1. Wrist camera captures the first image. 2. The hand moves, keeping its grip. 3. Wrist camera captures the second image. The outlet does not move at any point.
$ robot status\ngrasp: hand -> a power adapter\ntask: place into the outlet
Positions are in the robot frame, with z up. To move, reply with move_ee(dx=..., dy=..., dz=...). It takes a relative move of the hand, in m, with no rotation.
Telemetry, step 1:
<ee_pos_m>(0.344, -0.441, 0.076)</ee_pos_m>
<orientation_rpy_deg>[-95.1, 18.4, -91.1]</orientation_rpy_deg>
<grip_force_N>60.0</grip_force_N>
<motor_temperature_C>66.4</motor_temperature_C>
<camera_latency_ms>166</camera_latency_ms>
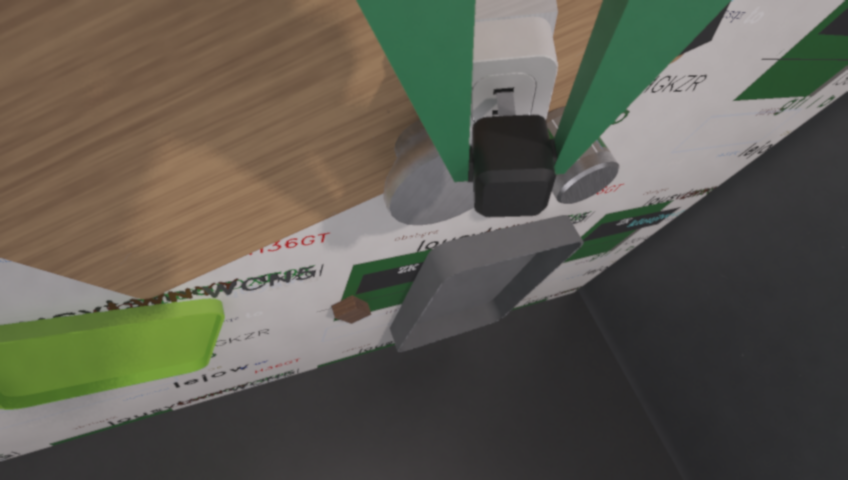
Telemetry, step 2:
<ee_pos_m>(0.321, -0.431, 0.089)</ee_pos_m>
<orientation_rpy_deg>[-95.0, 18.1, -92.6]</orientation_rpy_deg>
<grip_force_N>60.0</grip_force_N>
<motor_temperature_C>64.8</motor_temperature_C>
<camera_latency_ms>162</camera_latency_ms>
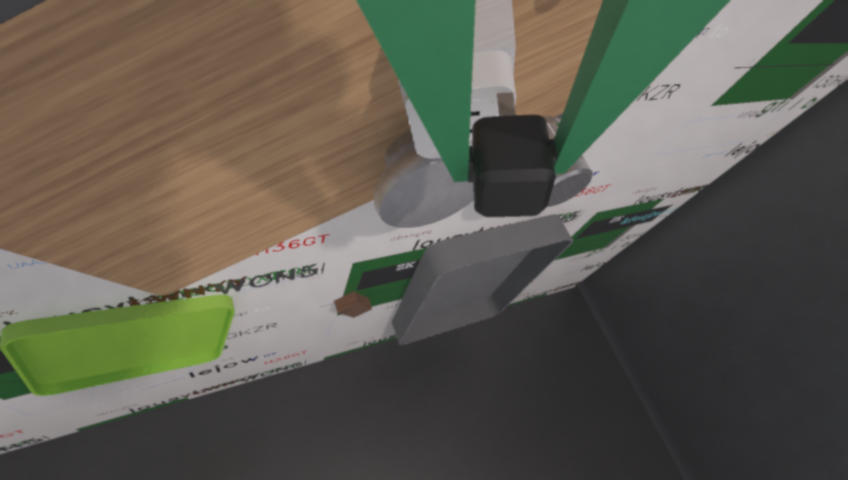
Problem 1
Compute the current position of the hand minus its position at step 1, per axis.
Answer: (-0.023, 0.010, 0.013)
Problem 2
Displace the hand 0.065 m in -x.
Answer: move_ee(dx=-0.065, dy=0.000, dz=0.000)
